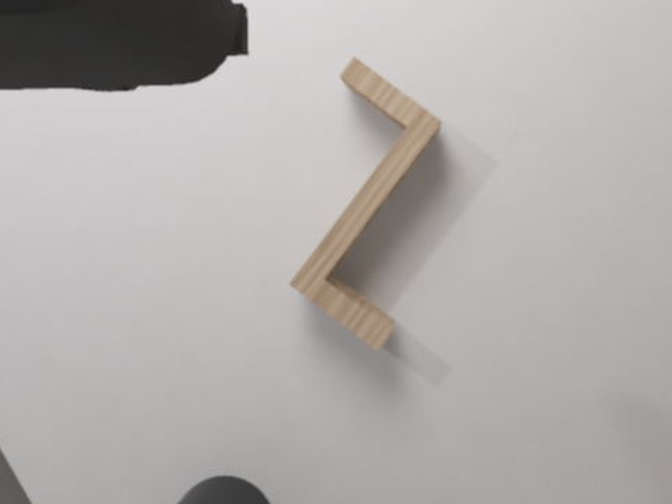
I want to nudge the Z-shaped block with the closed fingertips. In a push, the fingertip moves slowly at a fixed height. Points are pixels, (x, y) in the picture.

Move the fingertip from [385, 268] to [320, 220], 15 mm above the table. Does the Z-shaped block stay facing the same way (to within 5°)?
No.
